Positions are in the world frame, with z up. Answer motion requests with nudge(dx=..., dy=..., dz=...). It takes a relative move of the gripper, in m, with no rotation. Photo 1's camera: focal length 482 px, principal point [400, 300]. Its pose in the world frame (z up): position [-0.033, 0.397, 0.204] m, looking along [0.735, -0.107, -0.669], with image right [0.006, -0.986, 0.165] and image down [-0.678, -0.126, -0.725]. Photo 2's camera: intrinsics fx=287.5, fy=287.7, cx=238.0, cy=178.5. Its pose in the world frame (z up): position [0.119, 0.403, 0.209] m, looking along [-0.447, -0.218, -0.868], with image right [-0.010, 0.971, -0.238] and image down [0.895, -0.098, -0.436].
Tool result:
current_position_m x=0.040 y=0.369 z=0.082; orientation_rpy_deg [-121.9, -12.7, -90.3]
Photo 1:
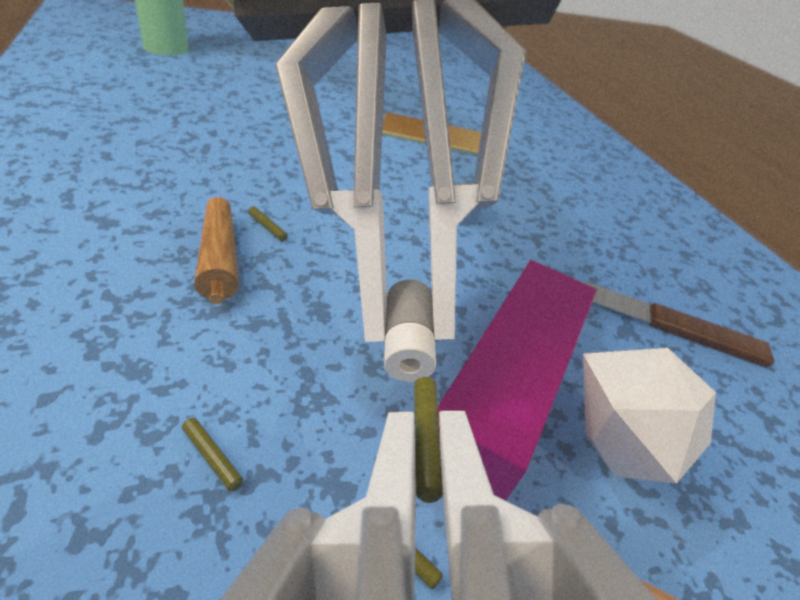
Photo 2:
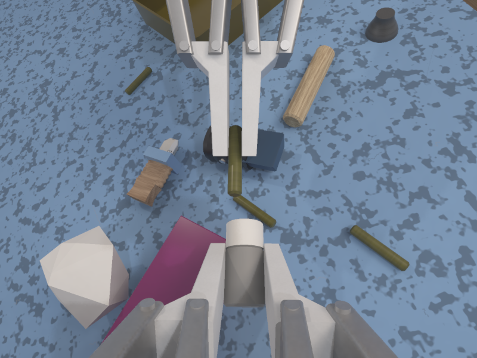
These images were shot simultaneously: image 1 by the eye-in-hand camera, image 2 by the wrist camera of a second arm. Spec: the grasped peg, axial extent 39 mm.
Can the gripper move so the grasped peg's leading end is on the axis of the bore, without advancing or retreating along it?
nudge(dx=0.000, dy=0.003, dz=-0.008)
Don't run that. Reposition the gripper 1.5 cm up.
nudge(dx=0.000, dy=0.000, dz=0.015)
